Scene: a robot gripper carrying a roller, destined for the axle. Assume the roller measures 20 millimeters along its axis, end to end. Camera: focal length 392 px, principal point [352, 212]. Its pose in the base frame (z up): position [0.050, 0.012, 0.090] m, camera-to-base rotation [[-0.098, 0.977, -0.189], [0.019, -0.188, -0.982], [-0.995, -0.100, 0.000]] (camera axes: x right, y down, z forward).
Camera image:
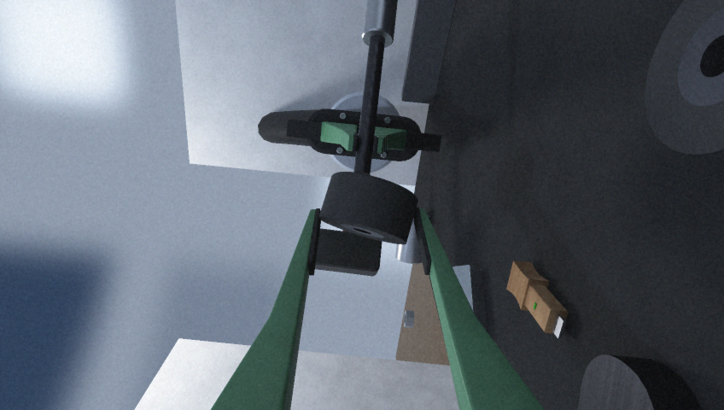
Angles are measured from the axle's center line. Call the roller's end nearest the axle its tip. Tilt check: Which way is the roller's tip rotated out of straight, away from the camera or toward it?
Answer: The tip is rotated 2° toward the camera.
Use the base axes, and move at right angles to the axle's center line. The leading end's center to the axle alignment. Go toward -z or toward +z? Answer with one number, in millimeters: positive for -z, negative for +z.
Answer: -6.4
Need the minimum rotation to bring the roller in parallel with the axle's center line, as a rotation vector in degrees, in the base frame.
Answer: [0, 10, 2]
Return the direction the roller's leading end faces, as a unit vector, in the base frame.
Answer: [-0.98, 0.03, -0.19]
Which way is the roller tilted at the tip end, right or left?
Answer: Right
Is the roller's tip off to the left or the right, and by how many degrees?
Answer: The right, 10°
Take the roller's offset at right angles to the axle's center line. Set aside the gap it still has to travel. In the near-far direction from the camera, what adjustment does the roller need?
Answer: Move it farther from the camera.
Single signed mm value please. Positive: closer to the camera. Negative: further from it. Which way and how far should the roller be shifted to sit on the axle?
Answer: -3.7
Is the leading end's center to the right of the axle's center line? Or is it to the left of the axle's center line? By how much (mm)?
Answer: right, 6.5 mm
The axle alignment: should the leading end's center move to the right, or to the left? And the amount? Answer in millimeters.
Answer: left, 6.5 mm
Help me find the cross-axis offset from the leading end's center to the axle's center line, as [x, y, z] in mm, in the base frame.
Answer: [-0.1, -3.9, 6.4]
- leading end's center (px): [374, 187]
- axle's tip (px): [361, 174]
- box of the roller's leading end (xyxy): [332, 170, 418, 202]
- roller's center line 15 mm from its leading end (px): [365, 220]
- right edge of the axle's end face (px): [369, 175]
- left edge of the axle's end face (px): [353, 173]
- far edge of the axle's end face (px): [361, 176]
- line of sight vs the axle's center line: 73°
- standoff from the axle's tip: 6.6 mm
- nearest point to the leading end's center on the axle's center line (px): [360, 188]
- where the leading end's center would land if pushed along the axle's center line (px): [376, 173]
